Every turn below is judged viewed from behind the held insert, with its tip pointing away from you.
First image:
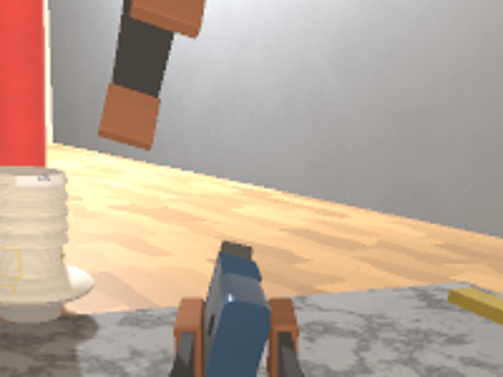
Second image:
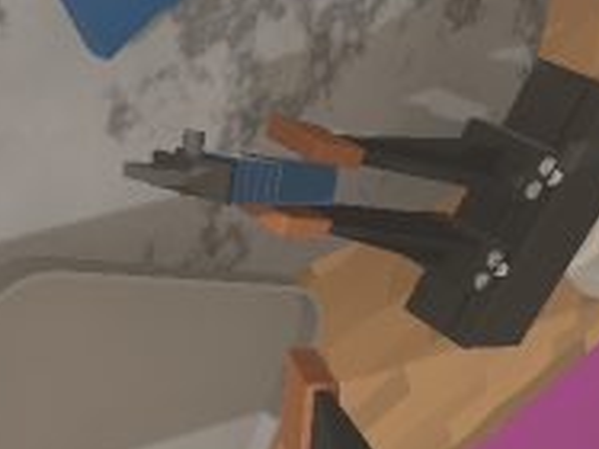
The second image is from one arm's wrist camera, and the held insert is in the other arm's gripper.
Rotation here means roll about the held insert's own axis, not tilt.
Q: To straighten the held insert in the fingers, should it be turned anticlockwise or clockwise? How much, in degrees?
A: anticlockwise, 14.6°
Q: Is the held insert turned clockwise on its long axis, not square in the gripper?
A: yes
